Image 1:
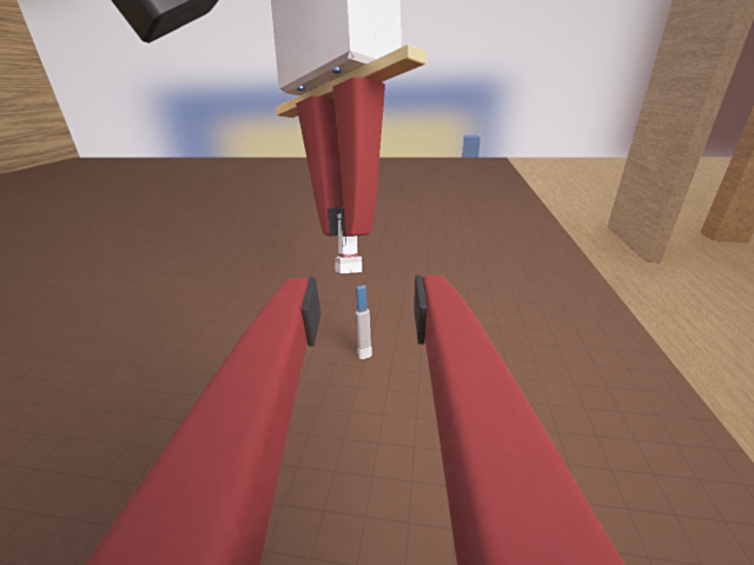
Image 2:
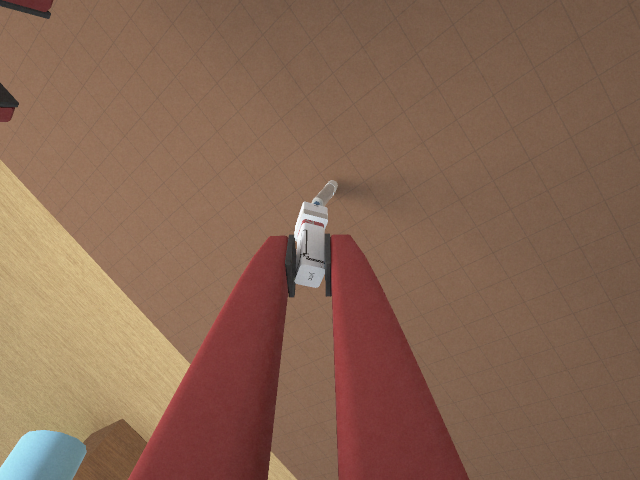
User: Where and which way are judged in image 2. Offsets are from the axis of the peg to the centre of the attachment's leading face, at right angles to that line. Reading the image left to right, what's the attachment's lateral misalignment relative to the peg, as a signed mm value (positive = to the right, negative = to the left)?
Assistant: +5 mm

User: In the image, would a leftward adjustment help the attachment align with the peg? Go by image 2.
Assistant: Yes

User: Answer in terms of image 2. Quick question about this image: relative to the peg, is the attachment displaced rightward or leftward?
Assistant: It's displaced rightward.

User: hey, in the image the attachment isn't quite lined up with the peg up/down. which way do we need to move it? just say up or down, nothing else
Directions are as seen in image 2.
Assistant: down

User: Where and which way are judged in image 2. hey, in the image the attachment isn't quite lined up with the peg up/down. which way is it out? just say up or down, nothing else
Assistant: up

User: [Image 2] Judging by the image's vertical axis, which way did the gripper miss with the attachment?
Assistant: Up

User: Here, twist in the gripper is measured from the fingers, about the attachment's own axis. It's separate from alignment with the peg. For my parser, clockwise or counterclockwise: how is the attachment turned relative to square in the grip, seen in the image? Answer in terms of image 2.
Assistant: clockwise

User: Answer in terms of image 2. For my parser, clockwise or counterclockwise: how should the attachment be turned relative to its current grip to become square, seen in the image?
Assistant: counterclockwise

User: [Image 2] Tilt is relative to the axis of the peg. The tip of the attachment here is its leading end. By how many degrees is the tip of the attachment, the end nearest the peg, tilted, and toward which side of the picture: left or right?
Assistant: 14° to the left

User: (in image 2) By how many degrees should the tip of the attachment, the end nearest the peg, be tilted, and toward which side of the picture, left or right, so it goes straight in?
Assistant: 14° to the right

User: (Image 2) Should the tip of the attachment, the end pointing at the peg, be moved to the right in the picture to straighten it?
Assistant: Yes

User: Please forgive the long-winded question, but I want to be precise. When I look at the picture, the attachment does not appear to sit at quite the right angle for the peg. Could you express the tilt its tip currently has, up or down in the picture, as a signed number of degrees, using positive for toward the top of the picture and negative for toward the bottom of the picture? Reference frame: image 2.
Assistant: +14°
